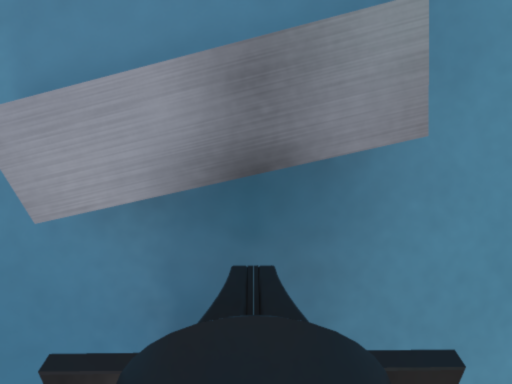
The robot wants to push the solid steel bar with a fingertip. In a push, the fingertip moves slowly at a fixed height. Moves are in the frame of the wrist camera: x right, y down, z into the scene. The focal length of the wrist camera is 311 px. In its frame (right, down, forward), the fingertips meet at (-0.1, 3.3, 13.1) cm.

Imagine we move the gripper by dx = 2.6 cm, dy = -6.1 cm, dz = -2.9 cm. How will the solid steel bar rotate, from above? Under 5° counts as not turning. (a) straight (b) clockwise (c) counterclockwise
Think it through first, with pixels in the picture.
The push goes from (253, 271) to (332, 106).
In the picture, it goes mostly up.
The center of mass is at (207, 117).
The push's line passes right of the center of mass.
Pushing up, right of the center of mass, turns it counterclockwise.
Answer: c

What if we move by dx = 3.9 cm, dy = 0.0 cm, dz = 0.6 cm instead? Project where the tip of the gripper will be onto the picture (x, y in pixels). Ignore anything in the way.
(343, 268)

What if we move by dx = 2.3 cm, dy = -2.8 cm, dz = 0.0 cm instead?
(308, 204)

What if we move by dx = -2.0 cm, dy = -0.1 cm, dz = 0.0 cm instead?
(204, 267)
